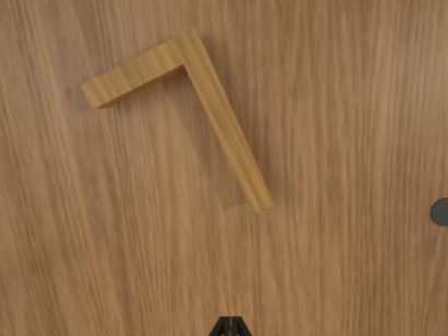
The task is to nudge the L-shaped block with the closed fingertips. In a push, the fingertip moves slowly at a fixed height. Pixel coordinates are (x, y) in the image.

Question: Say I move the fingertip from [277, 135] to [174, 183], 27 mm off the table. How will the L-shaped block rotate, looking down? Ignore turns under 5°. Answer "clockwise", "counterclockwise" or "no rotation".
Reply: clockwise
